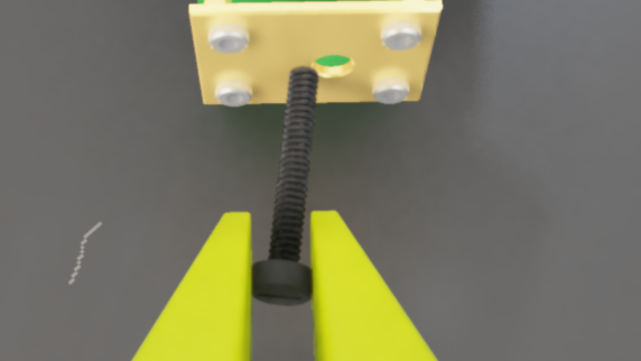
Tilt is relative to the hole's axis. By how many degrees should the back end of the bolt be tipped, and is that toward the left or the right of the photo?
7°, toward the right.
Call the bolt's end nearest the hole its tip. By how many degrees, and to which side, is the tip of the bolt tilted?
7° to the right
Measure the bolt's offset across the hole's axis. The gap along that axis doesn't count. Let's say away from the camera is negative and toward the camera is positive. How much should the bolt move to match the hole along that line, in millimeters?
+1.2 mm
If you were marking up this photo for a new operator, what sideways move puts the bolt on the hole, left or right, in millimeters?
Right, 4.6 mm
